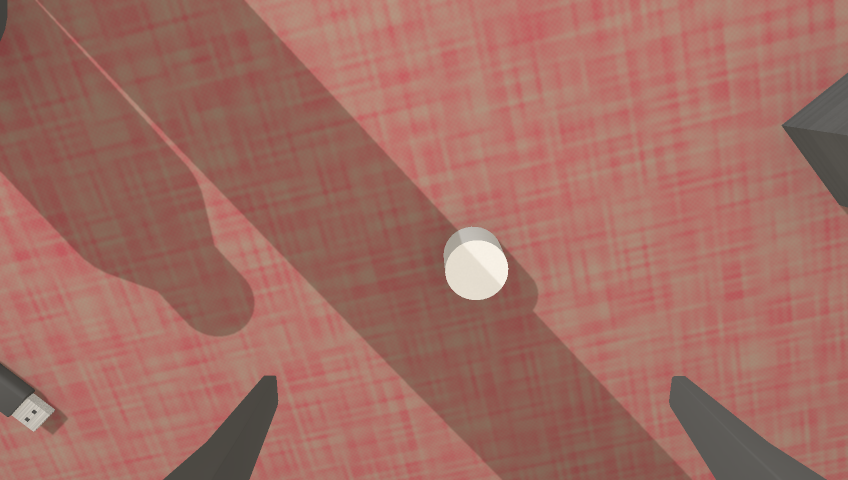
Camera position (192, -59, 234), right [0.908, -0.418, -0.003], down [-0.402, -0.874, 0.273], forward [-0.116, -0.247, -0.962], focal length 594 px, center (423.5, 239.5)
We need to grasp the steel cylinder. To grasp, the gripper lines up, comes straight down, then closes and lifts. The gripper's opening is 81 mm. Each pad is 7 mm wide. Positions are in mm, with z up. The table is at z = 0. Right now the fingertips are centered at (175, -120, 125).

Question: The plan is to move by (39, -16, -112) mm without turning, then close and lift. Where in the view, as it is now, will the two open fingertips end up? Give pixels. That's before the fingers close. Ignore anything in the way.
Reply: (454, 237) and (663, 237)

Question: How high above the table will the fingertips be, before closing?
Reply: 12 mm

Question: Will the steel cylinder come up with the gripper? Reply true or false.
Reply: false
